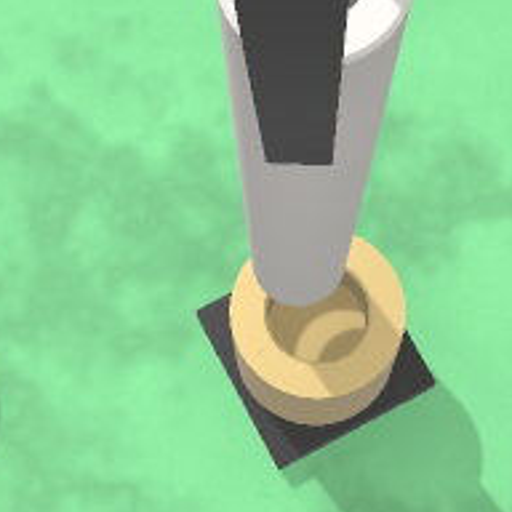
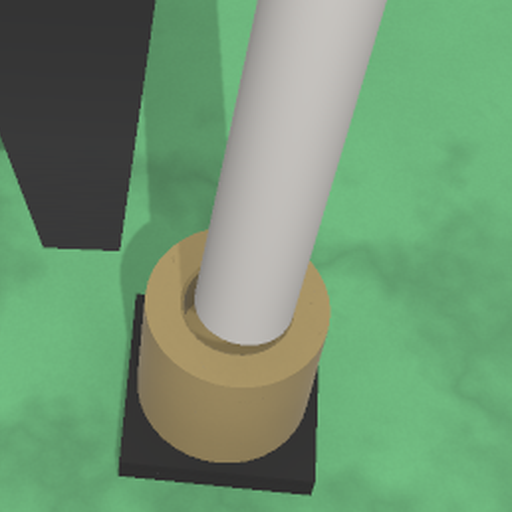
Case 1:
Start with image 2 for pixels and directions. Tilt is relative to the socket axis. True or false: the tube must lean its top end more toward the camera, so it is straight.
True
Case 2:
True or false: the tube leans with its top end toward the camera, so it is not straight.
False
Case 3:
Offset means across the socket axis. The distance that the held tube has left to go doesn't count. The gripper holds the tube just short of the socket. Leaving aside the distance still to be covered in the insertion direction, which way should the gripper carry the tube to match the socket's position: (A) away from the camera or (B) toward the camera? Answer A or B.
A
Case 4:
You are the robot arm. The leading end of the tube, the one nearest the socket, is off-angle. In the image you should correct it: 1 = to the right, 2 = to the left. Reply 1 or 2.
1
